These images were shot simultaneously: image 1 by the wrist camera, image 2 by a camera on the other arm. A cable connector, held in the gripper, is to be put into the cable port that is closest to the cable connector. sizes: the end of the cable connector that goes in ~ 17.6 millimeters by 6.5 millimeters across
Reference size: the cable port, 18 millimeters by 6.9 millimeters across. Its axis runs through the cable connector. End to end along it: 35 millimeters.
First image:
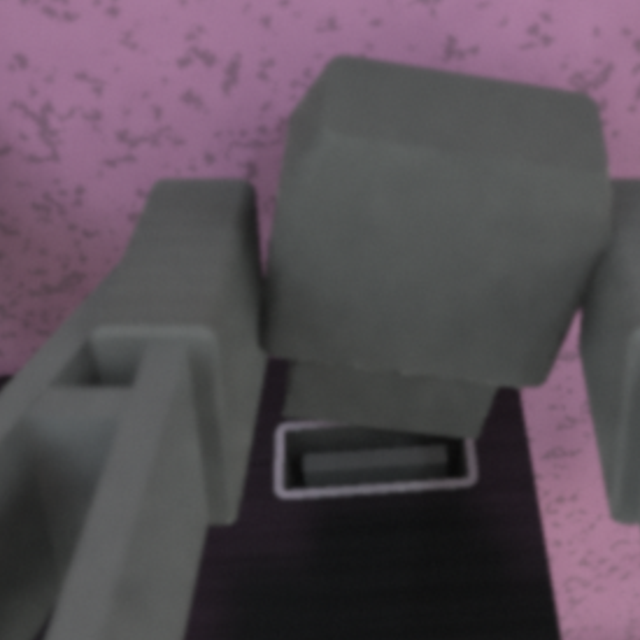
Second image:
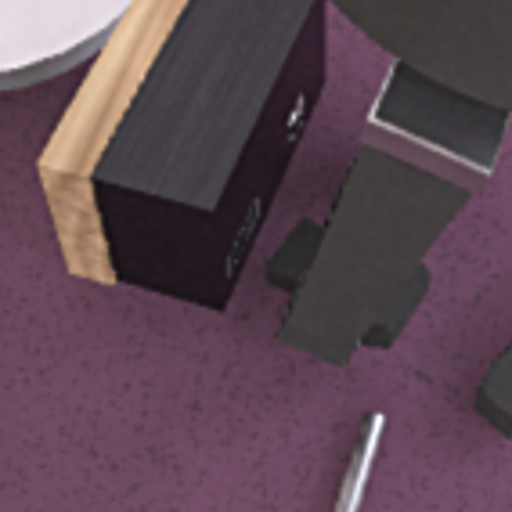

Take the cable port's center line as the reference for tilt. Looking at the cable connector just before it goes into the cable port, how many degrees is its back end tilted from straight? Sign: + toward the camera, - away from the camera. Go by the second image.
+7°

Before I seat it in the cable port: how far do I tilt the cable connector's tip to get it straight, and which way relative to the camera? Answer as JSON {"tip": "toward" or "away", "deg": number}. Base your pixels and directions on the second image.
{"tip": "toward", "deg": 7}

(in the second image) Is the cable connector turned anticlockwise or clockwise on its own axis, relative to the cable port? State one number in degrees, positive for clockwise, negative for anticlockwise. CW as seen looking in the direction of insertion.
4

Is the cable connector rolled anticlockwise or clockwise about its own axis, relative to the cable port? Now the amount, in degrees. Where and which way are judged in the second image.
clockwise, 4 degrees

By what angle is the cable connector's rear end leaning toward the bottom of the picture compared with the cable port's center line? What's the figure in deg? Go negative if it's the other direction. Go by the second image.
9

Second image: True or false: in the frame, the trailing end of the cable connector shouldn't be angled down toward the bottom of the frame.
True

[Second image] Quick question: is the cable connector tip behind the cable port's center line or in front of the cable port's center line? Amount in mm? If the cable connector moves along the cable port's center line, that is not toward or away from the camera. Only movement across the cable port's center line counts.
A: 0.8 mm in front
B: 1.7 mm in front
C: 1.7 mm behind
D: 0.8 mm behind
B

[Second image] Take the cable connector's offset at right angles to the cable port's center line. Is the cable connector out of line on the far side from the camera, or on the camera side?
On the camera side, 1.7 mm.
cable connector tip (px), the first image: (381, 399)
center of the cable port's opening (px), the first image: (375, 453)
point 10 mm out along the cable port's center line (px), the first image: (371, 392)
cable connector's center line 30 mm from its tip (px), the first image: (452, 161)
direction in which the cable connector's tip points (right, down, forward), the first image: [-0.20, 0.73, 0.65]
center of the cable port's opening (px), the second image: (243, 236)
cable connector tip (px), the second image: (283, 248)
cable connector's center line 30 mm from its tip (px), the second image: (392, 301)
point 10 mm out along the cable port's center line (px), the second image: (281, 247)
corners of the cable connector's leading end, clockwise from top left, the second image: (302, 216), (302, 232), (264, 281), (264, 265)
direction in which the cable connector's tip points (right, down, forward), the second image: [-0.85, -0.46, 0.26]
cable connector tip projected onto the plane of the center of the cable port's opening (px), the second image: (241, 236)
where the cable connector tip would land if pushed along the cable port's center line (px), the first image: (384, 466)

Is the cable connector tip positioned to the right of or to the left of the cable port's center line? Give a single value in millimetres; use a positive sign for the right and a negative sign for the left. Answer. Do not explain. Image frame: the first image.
0.9
